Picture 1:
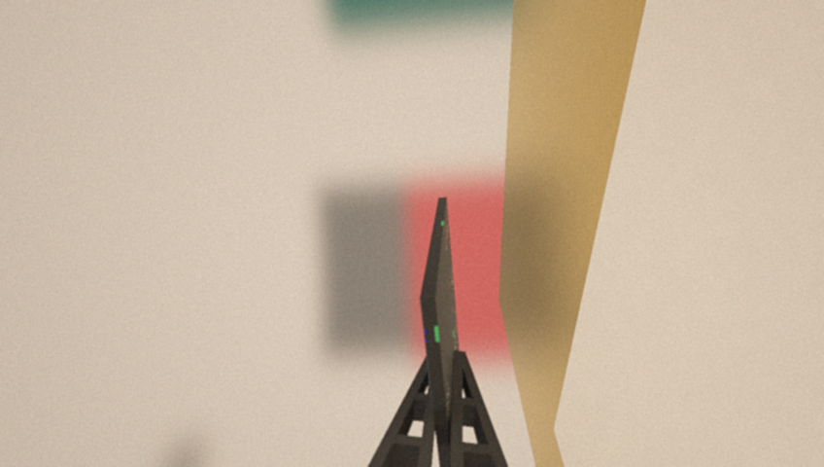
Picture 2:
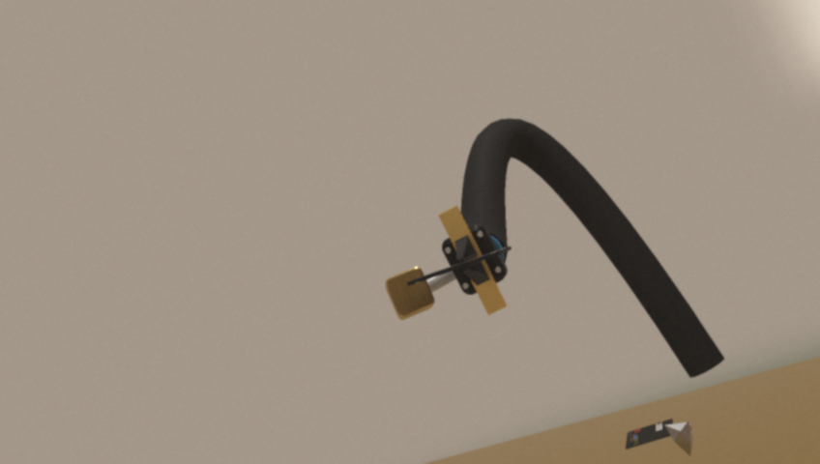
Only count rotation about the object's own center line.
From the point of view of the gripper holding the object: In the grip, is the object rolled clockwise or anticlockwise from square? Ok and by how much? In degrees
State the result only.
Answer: 7° anticlockwise
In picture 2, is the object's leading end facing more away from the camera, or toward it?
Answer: toward
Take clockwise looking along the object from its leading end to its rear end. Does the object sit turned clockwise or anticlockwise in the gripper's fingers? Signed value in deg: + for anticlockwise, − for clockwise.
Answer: -7
